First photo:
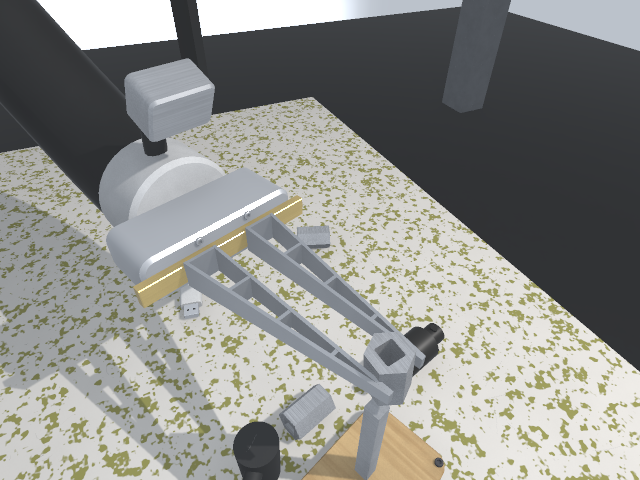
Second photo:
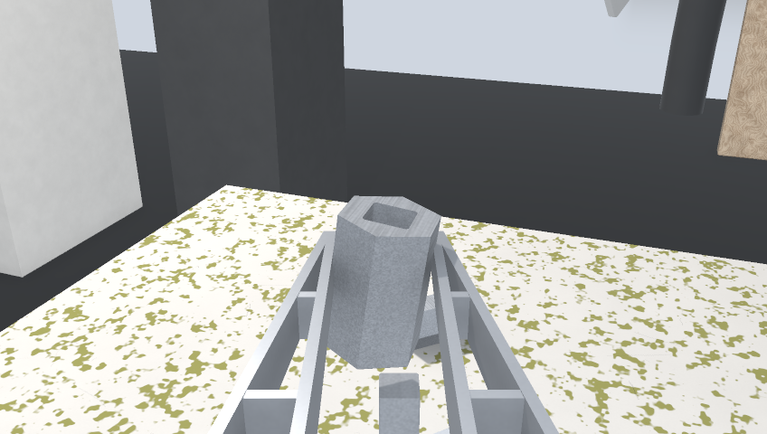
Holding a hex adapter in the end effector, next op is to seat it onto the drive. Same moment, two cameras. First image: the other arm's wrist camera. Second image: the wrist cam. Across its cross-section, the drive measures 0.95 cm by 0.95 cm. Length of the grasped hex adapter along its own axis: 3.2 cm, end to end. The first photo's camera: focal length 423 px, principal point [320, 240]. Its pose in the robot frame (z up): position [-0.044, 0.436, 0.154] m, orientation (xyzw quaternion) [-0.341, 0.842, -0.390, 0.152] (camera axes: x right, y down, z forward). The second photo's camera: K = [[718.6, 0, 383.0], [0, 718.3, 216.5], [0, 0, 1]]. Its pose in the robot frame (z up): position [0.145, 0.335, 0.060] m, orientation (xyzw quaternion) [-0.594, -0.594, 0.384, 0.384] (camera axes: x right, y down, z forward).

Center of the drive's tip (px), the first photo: [377, 407]
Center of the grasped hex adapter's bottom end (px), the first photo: [387, 385]
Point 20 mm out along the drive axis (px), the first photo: [381, 385]
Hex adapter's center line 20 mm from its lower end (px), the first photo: [388, 365]
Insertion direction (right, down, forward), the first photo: [-0.01, 0.76, 0.65]
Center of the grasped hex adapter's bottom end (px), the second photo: [371, 342]
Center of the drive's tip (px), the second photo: [399, 385]
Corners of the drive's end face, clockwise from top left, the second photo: [379, 372], [418, 372], [420, 398], [378, 398]
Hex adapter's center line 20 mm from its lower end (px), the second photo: [383, 265]
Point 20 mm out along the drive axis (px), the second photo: [399, 312]
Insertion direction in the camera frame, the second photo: [0.00, 0.91, 0.41]
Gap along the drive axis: 12.0 mm
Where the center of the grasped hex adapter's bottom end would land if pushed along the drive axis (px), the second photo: [371, 385]
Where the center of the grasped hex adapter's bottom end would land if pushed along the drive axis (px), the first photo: [384, 398]
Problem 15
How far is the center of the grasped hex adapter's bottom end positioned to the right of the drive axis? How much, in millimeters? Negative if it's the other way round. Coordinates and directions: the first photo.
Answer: 2.8
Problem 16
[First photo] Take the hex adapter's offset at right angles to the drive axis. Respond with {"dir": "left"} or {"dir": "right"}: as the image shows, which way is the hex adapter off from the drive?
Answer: {"dir": "right"}
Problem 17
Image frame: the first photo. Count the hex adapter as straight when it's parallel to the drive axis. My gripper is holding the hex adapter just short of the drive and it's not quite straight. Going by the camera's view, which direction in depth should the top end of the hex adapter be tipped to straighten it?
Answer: Away from the camera
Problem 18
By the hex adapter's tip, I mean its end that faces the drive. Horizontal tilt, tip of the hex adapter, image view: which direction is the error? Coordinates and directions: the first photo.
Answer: Right
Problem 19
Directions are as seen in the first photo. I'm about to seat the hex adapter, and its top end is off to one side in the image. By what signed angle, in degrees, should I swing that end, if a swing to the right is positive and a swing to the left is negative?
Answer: 4°
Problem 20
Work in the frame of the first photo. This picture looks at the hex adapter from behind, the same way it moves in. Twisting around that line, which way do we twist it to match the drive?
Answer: Counterclockwise.
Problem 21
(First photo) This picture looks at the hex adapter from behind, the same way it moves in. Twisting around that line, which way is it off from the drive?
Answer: Clockwise.
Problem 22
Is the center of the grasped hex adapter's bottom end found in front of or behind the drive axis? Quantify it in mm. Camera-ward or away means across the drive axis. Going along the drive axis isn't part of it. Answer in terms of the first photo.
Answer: 5.8 mm behind
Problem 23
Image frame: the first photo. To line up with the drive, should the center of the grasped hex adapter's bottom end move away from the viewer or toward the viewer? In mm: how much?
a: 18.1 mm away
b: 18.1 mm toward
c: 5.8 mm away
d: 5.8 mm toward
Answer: d
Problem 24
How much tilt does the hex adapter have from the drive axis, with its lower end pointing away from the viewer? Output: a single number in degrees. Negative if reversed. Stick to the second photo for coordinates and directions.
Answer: 0
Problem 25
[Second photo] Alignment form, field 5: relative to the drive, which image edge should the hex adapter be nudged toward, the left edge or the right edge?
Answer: Right edge
